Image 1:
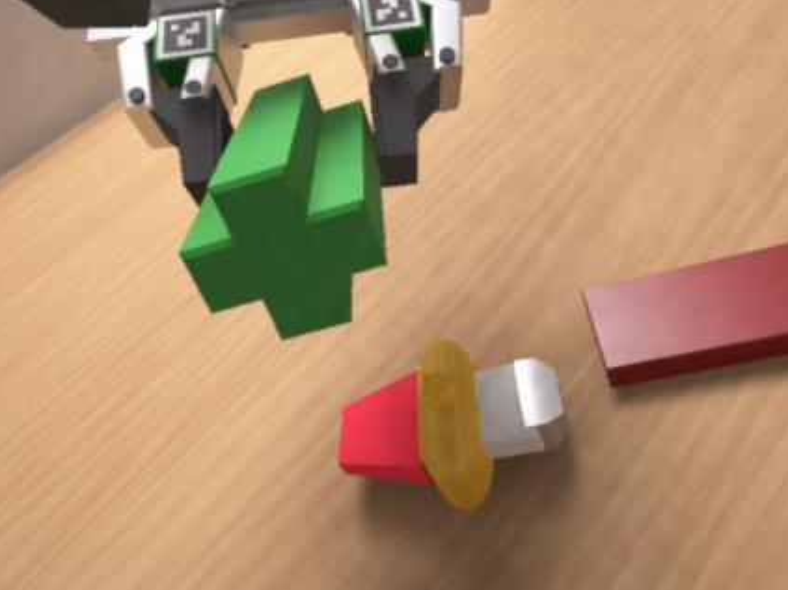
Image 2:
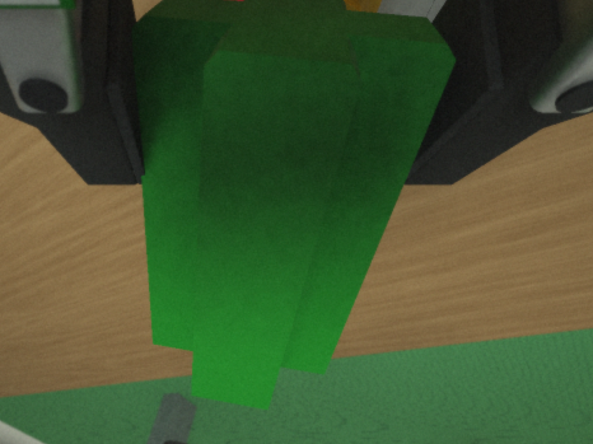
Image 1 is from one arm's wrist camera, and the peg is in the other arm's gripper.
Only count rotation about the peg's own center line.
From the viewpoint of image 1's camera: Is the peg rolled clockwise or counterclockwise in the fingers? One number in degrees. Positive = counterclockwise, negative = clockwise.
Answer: 11
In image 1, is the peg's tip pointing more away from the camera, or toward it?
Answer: toward
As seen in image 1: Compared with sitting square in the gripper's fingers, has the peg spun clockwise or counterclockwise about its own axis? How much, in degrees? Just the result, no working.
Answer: counterclockwise, 11°
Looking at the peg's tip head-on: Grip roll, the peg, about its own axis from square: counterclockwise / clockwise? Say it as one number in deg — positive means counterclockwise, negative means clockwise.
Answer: 11
